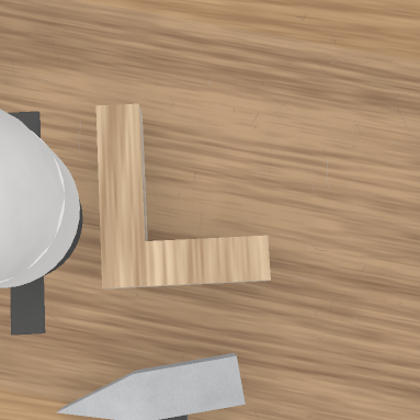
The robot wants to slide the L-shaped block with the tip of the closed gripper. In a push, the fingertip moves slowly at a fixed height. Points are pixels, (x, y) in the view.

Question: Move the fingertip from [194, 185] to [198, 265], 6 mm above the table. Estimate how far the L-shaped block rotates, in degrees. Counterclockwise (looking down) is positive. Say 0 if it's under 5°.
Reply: -17
